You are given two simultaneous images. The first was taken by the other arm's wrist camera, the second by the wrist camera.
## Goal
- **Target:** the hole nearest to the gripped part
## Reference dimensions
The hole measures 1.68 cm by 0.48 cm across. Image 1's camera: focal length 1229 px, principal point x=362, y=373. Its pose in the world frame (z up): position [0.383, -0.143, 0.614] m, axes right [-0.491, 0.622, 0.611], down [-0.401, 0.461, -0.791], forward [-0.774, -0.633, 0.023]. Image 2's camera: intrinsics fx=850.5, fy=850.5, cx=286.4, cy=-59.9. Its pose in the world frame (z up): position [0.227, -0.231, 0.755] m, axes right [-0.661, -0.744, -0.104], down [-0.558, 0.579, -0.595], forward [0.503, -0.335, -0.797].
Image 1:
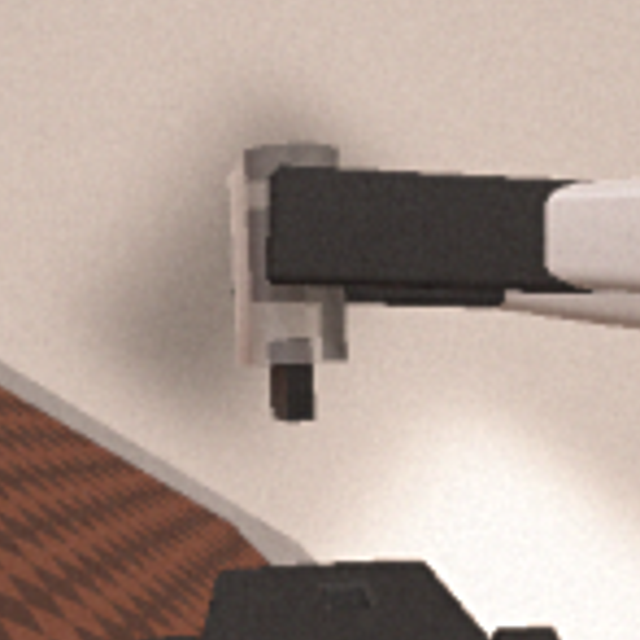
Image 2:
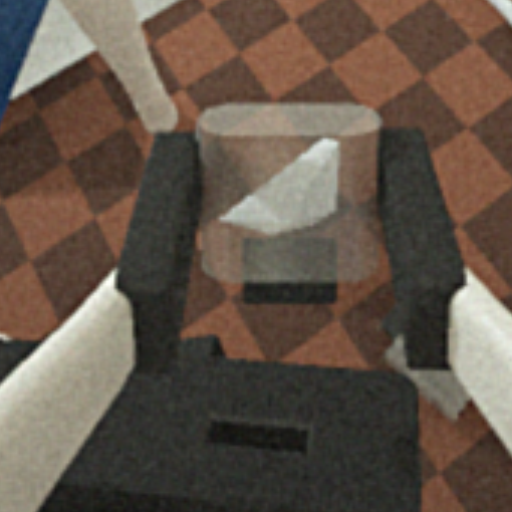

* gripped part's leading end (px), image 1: x=292, y=419
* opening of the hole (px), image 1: x=348, y=595
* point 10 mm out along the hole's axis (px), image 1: x=344, y=513
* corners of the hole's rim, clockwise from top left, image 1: x=325, y=584, x=362, y=582, x=374, y=606, x=332, y=609
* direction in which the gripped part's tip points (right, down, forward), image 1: [0.05, 1.00, 0.01]
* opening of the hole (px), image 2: x=257, y=432
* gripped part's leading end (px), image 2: x=289, y=298
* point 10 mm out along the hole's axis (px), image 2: x=256, y=380
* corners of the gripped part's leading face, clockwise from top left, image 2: x=246, y=292, x=333, y=292, x=334, y=304, x=245, y=304
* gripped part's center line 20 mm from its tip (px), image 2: x=289, y=189
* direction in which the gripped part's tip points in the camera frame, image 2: [0.00, 0.97, 0.23]
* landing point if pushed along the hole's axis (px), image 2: x=289, y=408
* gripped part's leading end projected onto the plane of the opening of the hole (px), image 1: x=300, y=591

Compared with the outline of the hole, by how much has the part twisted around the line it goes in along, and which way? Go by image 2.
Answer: Anticlockwise, 7.1°.

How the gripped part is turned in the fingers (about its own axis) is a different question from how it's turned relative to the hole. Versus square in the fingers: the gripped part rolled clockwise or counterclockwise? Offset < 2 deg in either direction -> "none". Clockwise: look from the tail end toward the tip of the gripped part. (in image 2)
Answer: none

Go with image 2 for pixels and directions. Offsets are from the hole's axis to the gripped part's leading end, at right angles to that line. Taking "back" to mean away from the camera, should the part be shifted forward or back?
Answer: forward

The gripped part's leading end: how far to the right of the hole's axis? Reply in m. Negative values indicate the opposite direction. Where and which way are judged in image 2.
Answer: 0.0055

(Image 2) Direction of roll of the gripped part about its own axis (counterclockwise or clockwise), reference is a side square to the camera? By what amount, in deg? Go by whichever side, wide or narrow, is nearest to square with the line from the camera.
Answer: 0.3 deg counterclockwise
